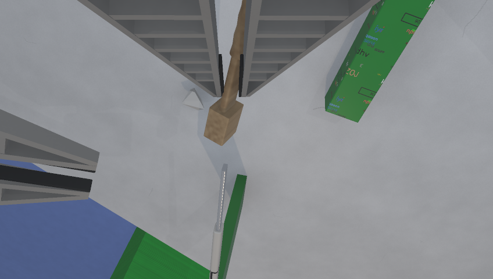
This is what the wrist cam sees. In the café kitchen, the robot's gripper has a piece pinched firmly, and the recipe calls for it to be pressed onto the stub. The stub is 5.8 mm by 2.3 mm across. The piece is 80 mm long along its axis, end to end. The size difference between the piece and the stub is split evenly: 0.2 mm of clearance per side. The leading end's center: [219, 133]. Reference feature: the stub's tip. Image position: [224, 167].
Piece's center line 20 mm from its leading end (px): [228, 101]
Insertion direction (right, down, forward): [-0.11, 0.79, 0.60]
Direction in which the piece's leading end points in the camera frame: [-0.23, 0.72, 0.66]
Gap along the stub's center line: 20.7 mm
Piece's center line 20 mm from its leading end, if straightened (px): [222, 98]
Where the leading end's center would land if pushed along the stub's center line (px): [217, 165]
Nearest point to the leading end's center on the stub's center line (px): [227, 135]
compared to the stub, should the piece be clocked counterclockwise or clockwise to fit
counterclockwise
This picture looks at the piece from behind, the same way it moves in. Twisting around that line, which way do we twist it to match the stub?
Counterclockwise.
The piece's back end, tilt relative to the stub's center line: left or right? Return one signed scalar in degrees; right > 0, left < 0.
7
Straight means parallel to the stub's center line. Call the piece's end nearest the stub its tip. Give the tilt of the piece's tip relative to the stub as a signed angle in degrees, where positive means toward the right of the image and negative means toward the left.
-7°
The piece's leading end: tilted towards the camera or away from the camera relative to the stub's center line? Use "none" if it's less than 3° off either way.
Away
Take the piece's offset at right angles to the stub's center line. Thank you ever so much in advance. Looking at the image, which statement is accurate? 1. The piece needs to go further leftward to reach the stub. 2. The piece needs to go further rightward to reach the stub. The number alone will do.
2
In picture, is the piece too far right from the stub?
No
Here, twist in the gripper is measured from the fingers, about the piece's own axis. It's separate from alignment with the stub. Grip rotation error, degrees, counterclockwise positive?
-31°
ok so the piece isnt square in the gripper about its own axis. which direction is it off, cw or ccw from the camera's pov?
cw
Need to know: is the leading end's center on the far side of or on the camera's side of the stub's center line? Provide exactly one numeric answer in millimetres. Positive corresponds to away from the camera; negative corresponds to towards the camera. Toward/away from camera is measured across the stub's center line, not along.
0.8
